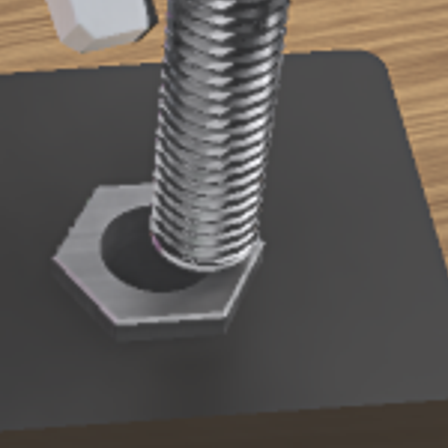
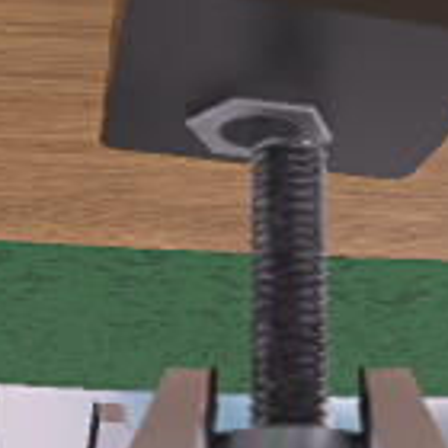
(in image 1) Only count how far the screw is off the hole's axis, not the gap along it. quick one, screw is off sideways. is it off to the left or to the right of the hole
to the right

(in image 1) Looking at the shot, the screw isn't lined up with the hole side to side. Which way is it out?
Right

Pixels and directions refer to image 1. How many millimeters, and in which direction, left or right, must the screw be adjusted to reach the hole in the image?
5 mm, left
